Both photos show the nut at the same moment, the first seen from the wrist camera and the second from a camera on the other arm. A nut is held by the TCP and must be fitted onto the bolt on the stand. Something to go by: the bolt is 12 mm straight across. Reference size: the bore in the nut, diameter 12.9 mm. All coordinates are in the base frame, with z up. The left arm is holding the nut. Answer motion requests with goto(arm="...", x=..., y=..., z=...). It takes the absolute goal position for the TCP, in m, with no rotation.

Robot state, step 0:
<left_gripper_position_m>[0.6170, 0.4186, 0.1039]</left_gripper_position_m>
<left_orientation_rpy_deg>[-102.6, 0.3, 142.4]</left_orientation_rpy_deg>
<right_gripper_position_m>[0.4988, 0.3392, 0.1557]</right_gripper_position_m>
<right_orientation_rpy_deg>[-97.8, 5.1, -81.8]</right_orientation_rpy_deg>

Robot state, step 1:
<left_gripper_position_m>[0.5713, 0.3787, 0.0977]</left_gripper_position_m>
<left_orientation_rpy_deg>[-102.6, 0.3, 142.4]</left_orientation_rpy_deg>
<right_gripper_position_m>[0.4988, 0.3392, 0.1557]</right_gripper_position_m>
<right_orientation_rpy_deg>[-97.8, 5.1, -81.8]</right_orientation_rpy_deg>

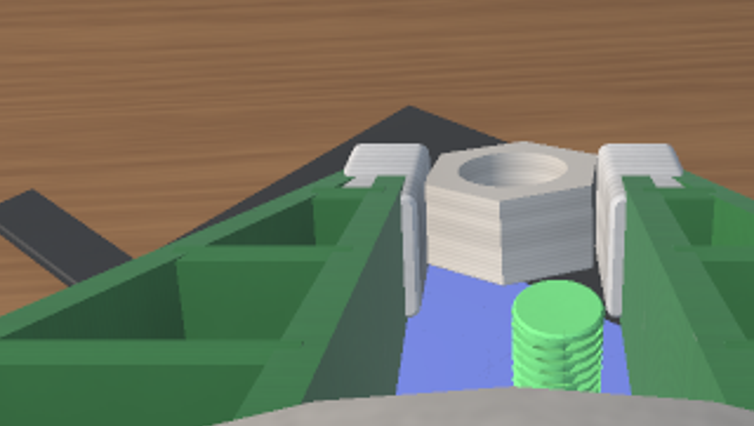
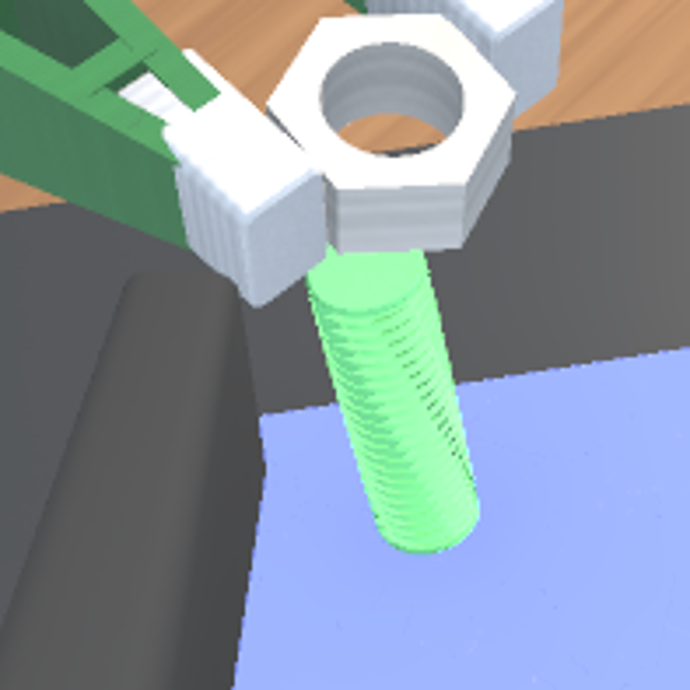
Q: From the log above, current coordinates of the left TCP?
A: [0.5713, 0.3787, 0.0977]
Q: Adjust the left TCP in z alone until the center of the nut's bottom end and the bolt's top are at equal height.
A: goto(arm="left", x=0.5713, y=0.3787, z=0.0887)
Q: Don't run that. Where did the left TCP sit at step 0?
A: [0.6170, 0.4186, 0.1039]
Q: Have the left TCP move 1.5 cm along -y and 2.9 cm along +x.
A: goto(arm="left", x=0.6003, y=0.3637, z=0.0977)
